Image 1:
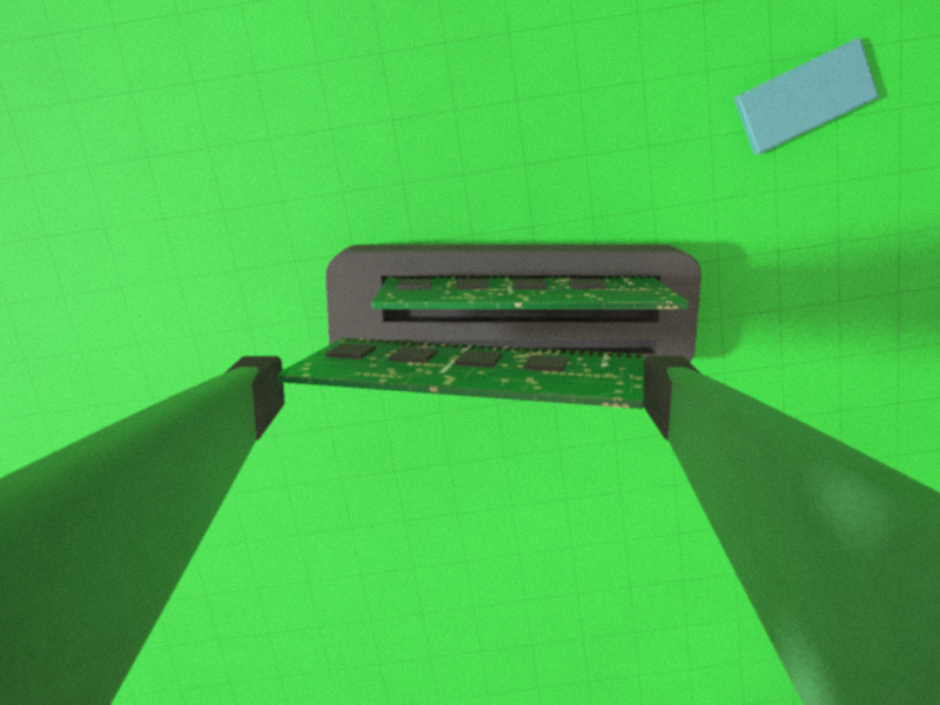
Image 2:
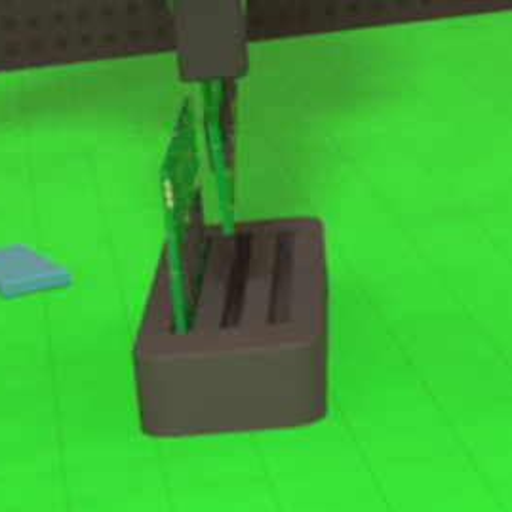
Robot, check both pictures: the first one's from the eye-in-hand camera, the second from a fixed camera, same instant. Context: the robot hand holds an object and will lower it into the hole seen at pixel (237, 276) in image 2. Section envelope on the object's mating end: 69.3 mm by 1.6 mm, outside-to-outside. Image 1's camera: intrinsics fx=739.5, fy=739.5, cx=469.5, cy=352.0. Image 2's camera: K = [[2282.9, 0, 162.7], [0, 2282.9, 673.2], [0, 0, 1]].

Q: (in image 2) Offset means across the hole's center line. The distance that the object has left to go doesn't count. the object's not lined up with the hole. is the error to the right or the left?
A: to the right

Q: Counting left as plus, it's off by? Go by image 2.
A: -1 mm

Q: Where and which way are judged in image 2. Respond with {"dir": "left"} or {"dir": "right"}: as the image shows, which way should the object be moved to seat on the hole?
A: {"dir": "left"}

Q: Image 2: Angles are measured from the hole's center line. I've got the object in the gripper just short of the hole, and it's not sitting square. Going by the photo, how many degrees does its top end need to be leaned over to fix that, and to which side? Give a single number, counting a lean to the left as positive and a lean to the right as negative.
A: -3°

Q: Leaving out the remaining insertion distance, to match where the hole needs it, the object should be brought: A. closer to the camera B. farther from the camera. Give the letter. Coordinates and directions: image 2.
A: B

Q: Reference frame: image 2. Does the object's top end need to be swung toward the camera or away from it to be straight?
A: The top end needs to be swung away from the camera.
